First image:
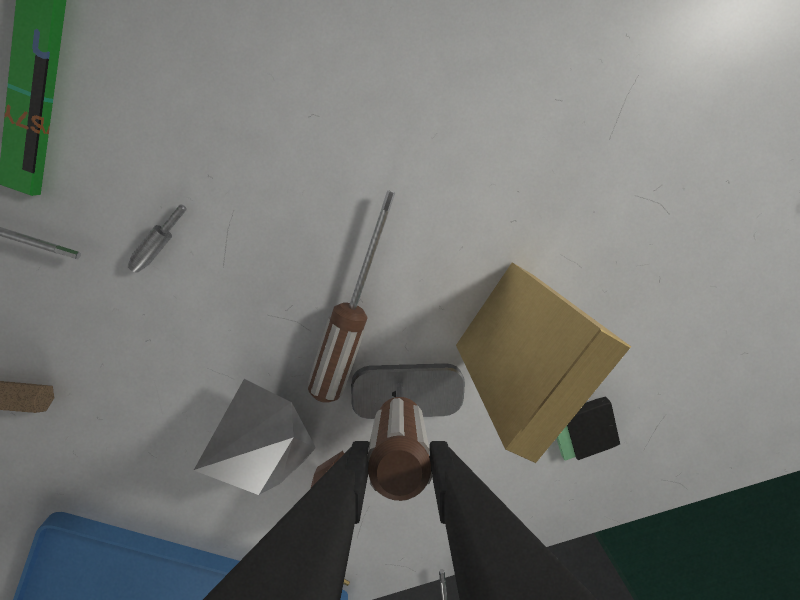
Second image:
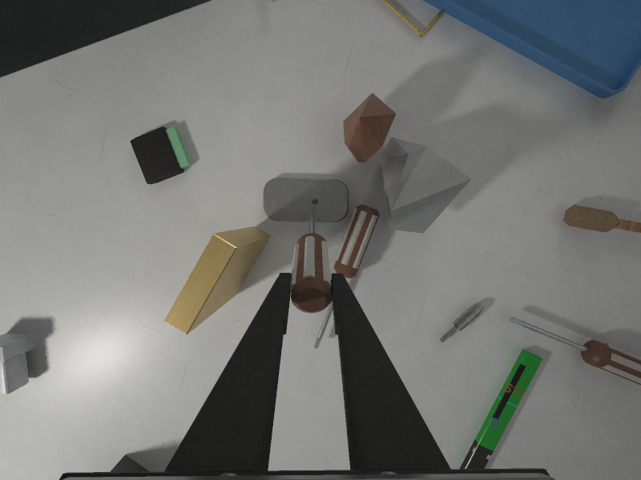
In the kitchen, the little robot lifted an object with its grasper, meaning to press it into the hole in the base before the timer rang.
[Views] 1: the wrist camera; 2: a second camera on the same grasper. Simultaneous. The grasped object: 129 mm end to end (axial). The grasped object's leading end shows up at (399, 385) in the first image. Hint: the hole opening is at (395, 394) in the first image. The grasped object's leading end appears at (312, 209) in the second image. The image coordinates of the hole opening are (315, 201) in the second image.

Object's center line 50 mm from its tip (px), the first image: (399, 406)
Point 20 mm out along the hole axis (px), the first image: (398, 413)
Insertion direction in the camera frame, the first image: [-0.08, -0.35, 0.93]
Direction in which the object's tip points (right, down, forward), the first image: [0.00, 0.00, 1.00]
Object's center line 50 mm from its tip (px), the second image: (311, 233)
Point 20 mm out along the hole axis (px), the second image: (313, 200)
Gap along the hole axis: 1 mm
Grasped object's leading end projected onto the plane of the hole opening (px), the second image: (312, 209)
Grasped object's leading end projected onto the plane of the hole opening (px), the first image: (399, 385)

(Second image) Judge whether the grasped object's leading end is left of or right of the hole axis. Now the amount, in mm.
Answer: Left, 3 mm

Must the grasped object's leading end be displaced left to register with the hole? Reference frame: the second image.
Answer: No

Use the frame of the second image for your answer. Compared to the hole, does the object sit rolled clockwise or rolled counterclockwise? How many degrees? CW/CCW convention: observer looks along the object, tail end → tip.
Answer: Can't tell exactly from this view: probably between 28° clockwise and 11° counterclockwise. I'd look again from closer, or from another side.

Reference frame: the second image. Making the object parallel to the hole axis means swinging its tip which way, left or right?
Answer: Right

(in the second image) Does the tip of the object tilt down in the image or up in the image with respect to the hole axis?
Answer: Up

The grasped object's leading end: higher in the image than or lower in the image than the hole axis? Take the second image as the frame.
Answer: Lower
